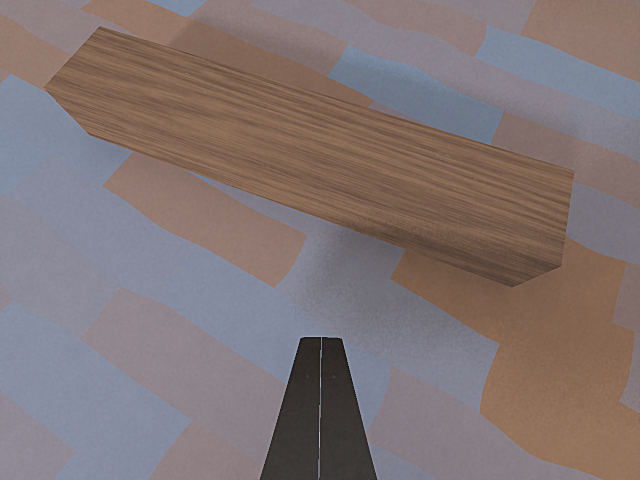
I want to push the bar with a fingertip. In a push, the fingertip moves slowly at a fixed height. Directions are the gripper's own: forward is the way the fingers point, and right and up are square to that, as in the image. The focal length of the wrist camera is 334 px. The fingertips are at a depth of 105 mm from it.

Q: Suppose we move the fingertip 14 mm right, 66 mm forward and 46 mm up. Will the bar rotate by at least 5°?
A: Yes
